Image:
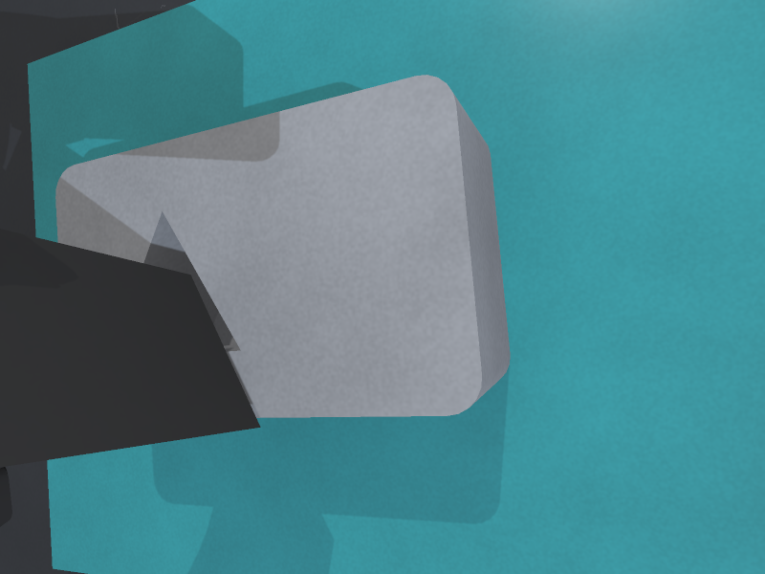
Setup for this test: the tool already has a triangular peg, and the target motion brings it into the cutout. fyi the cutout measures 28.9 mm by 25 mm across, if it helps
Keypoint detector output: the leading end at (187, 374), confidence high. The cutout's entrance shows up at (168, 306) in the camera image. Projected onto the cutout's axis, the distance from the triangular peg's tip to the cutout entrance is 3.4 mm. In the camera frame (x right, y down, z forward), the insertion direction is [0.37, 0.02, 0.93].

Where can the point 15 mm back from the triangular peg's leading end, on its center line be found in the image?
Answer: (106, 374)
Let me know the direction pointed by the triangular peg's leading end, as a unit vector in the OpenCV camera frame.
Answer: [0.39, 0.15, 0.91]
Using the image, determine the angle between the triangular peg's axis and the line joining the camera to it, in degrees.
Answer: 43
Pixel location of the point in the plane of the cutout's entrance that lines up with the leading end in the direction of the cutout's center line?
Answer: (202, 371)
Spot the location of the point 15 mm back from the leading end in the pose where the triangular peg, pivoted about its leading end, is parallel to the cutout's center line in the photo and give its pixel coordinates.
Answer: (107, 390)
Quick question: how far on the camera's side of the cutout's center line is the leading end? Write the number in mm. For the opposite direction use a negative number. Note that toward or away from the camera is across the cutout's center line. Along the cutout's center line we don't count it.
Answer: 6
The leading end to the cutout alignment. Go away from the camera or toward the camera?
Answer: away
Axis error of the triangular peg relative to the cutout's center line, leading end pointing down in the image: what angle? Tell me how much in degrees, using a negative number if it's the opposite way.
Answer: 8
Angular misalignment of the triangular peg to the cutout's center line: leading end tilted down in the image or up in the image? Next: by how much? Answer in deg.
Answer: 8 degrees down
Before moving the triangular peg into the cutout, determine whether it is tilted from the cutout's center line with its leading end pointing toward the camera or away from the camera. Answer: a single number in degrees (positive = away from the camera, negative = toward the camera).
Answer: -1
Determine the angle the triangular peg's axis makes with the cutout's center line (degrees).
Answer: 8
